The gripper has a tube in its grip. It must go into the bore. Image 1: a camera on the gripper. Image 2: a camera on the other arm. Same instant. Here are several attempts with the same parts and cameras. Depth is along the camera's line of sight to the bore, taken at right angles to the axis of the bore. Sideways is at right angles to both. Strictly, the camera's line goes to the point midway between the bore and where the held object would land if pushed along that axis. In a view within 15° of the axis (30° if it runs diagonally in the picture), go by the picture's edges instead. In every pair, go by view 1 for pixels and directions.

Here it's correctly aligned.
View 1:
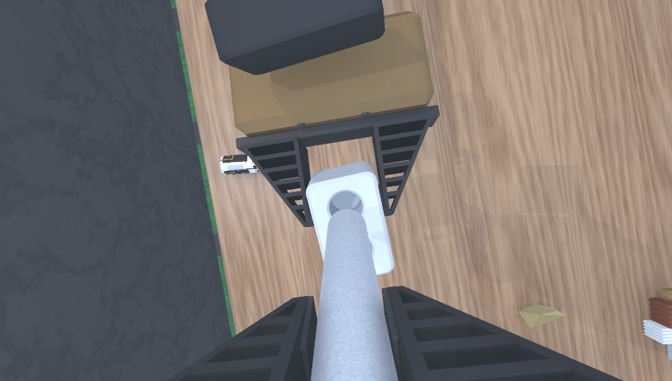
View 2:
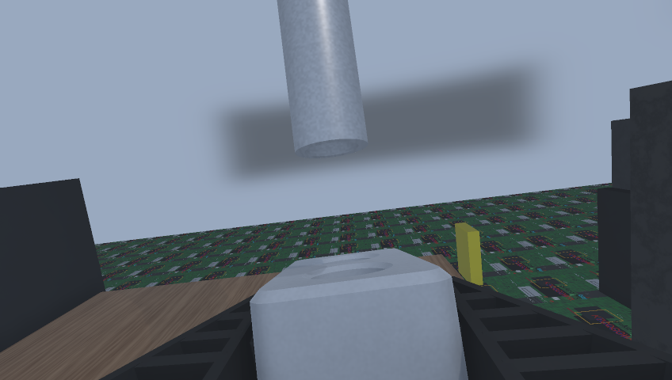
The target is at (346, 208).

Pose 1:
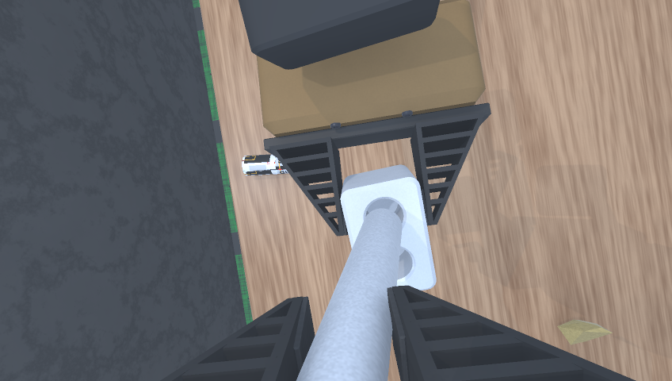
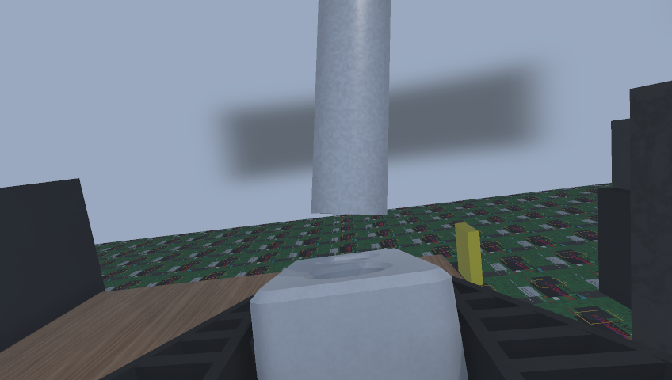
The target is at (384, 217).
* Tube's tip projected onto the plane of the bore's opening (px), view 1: (380, 217)
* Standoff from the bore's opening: 12 mm

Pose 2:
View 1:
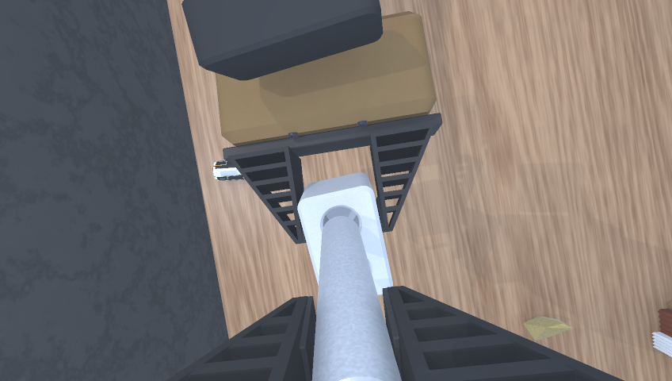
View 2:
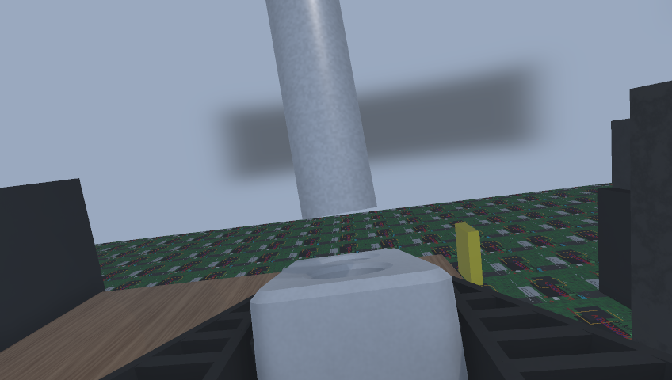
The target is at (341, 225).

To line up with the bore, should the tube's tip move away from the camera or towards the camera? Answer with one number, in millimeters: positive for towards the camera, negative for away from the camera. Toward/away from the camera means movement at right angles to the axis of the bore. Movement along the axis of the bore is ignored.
0

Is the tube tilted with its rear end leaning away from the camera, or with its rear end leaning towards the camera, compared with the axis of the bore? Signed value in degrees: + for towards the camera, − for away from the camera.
3
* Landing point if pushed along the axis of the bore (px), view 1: (340, 224)
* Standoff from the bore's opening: 12 mm

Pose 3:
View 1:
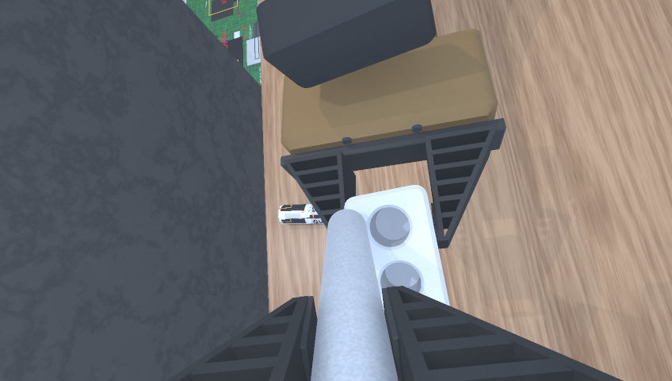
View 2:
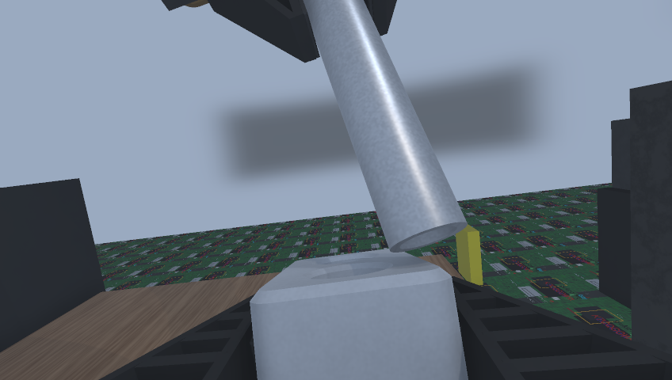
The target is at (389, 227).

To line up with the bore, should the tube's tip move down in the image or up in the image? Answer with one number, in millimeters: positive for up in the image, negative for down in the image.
0

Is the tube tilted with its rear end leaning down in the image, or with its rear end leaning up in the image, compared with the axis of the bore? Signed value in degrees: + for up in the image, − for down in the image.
-15
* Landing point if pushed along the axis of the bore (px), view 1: (349, 226)
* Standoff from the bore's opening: 5 mm

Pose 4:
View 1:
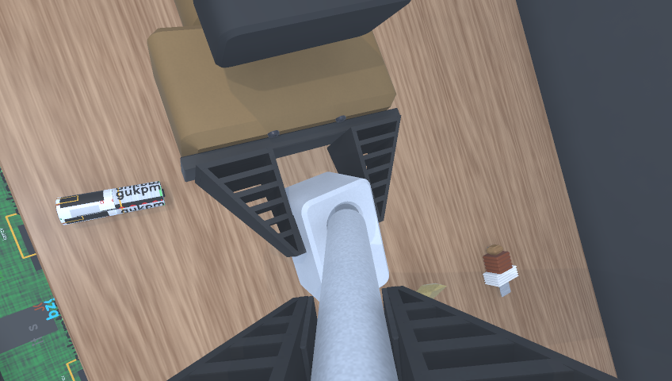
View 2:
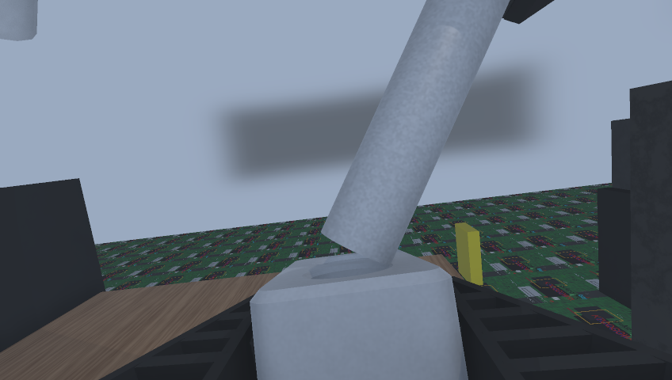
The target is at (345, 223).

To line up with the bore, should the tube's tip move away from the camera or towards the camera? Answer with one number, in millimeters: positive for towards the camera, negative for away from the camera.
-2

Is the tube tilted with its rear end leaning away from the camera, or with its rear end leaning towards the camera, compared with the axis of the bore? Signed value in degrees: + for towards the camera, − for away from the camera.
27
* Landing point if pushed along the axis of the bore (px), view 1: (341, 224)
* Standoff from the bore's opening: 4 mm
